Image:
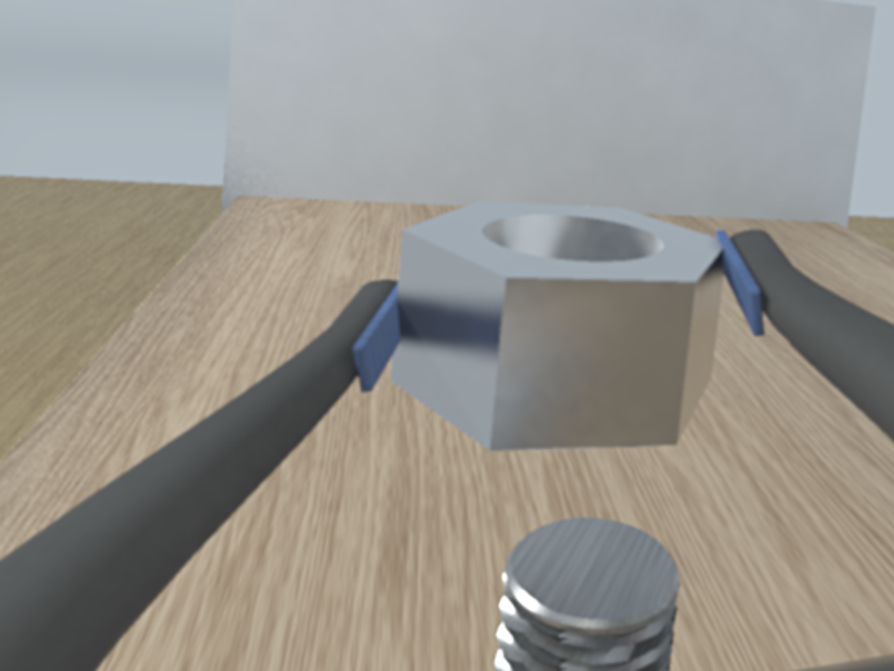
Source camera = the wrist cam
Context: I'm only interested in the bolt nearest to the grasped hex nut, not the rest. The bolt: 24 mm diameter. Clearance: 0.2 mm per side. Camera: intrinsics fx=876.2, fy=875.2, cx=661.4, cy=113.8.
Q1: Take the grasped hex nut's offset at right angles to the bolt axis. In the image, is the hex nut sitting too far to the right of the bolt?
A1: No
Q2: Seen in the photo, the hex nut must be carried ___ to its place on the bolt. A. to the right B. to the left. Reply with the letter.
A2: A
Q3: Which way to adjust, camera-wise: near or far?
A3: Near.
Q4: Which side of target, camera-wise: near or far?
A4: Far.
